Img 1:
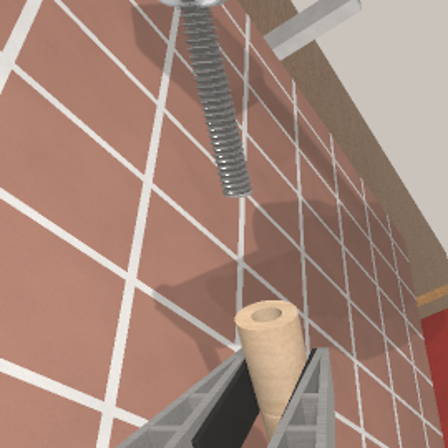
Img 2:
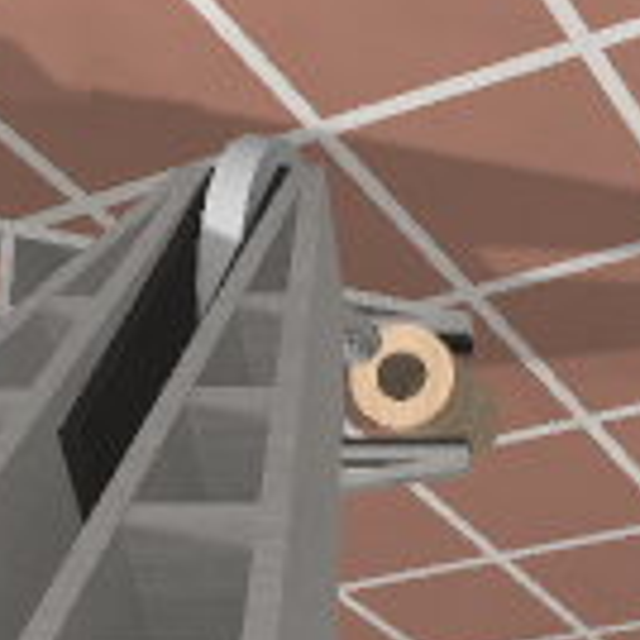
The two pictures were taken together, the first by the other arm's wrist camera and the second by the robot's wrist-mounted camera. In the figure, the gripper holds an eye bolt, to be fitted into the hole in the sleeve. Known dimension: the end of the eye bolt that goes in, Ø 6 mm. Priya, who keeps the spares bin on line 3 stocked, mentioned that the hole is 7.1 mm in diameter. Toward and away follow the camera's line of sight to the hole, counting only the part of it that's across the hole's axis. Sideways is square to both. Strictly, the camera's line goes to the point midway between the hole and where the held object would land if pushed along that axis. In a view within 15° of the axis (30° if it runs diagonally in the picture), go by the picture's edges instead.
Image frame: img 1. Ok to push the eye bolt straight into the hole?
Yes. It's lined up and straight, so slide it straight in.
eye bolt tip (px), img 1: [238, 193]
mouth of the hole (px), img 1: [266, 314]
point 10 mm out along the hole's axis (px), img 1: [257, 275]
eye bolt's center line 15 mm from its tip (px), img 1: [218, 110]
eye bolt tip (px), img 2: [358, 342]
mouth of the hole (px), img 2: [401, 375]
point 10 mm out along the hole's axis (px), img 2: [387, 364]
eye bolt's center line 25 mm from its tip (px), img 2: [306, 302]
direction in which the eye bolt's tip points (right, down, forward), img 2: [0.01, 0.20, 0.98]
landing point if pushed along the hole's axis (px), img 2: [401, 375]
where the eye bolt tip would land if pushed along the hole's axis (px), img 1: [266, 314]
